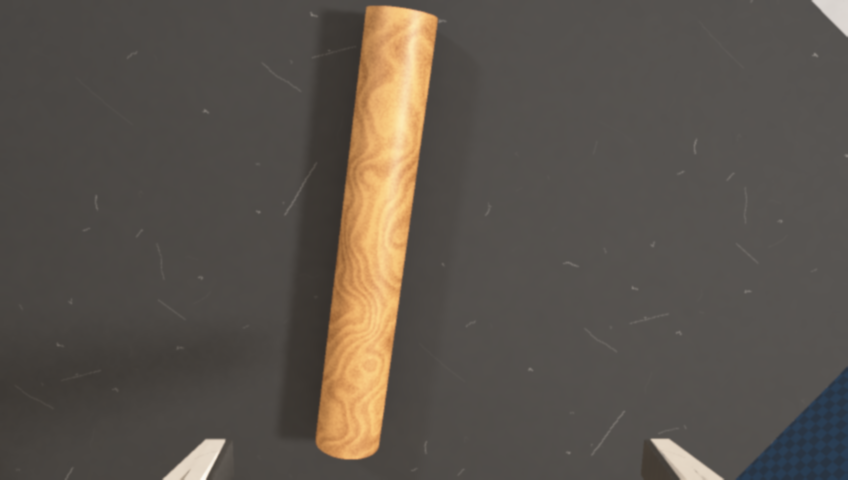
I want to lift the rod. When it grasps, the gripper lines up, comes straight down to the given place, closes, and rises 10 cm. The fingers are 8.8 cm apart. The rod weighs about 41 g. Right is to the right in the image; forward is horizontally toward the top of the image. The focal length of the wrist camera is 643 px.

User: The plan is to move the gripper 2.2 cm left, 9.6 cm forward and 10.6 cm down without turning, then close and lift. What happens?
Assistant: It's held firmly, and lifts cleanly.

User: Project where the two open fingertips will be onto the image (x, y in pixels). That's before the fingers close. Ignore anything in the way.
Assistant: (230, 39) and (486, 45)

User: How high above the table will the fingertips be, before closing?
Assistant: 0.3 cm

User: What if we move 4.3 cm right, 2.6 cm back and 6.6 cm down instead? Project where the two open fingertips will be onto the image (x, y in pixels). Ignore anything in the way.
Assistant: (424, 419) and (692, 419)

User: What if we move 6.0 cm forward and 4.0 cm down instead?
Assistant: (259, 159) and (599, 165)

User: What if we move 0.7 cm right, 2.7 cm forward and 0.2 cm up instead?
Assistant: (261, 340) and (689, 342)

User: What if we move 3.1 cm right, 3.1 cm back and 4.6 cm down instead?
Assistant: (386, 467) and (680, 466)

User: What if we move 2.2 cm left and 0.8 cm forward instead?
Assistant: (126, 423) and (544, 423)
